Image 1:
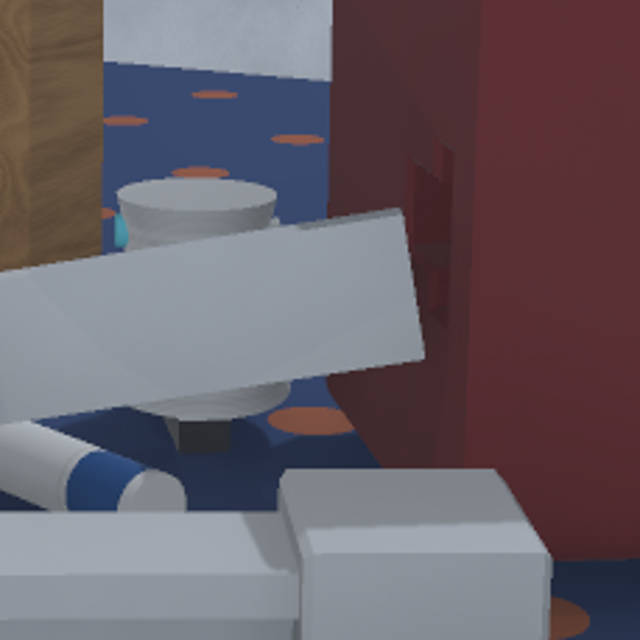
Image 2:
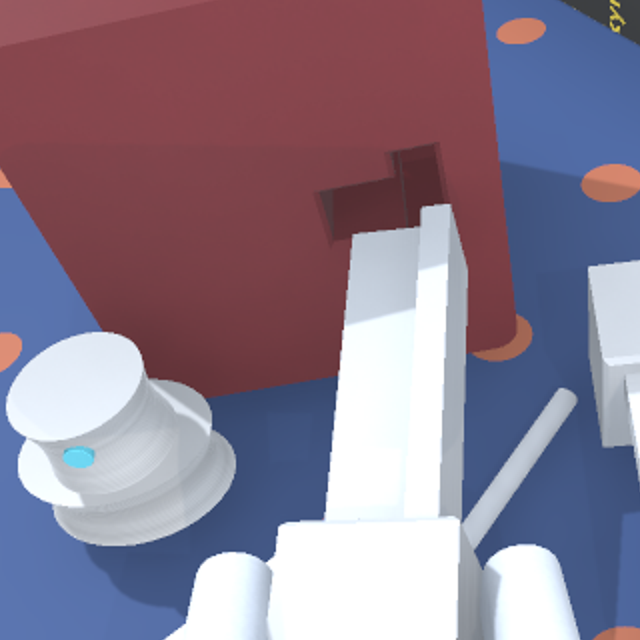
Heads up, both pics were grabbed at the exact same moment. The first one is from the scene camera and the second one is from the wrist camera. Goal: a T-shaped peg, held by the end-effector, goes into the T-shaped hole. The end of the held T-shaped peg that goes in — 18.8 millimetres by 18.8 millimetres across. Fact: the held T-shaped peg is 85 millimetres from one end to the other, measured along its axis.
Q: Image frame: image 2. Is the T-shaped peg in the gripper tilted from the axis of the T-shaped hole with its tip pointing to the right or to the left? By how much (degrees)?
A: right, 8 deg

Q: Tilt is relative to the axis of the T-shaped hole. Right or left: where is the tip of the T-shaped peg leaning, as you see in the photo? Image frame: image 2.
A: right

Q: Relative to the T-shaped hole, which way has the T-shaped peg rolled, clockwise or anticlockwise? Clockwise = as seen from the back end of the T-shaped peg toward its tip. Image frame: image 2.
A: anticlockwise

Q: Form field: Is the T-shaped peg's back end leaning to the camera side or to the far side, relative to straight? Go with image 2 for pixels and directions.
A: The back end leans 11° to the far side.

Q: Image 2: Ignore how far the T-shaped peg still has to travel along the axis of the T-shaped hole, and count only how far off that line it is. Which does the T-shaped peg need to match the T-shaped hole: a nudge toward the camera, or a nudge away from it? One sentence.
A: It needs a nudge toward the camera.

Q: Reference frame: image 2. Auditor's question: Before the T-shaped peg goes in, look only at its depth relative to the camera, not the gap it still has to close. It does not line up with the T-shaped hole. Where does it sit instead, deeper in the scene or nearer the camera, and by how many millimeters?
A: Deeper in the scene, 5.7 mm

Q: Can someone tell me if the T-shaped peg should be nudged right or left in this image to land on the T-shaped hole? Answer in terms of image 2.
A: It should be nudged left.

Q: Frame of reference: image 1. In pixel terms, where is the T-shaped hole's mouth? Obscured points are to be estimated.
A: (427, 220)

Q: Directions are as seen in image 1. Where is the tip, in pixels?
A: (407, 271)

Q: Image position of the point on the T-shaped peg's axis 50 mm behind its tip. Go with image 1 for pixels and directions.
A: (32, 331)

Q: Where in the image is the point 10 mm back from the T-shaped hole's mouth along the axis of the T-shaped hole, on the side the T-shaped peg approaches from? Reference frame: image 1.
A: (352, 221)

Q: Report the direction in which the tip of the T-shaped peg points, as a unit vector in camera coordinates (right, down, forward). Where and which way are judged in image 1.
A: [0.98, -0.16, -0.10]

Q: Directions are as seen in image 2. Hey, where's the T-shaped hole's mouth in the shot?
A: (384, 209)

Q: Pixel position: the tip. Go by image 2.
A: (408, 244)

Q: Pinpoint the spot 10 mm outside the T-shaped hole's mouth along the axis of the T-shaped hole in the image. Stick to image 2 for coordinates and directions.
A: (387, 245)

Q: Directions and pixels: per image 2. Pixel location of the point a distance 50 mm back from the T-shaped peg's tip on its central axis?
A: (392, 496)

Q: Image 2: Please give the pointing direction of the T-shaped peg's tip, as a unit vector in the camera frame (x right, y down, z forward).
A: [0.05, -0.89, 0.45]

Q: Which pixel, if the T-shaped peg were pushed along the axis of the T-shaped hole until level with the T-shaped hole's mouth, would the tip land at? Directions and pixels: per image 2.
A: (407, 232)

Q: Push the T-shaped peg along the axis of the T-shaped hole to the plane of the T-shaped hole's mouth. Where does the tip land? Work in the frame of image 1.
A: (431, 271)

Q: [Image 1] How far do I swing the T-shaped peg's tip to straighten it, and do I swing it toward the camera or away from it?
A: 11°, away from the camera

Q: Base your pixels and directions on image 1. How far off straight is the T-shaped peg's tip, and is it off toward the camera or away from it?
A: 11°, toward the camera
